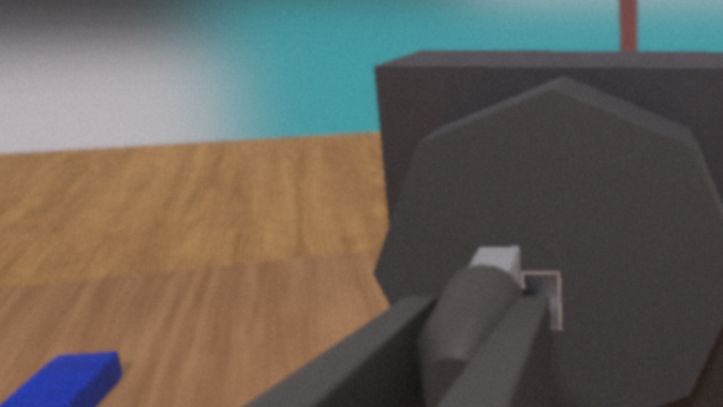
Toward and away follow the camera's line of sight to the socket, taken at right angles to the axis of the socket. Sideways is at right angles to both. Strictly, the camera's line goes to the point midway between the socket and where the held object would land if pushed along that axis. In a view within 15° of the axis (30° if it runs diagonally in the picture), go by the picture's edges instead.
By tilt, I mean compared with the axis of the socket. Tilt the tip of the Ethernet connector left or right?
Right

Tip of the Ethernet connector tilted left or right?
Left

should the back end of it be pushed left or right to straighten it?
left

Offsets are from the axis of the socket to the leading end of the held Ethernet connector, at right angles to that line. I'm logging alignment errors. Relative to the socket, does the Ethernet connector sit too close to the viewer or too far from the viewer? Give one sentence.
It sits too close to the viewer.

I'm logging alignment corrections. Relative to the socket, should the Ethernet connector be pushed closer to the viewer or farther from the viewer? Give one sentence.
It should be pushed farther from the viewer.

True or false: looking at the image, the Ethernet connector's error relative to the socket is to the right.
False

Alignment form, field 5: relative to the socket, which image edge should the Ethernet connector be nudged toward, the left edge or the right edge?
Right edge

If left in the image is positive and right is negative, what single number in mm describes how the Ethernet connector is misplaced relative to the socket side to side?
+9 mm

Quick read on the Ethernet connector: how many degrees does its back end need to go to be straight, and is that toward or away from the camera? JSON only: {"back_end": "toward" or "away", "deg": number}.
{"back_end": "toward", "deg": 2}
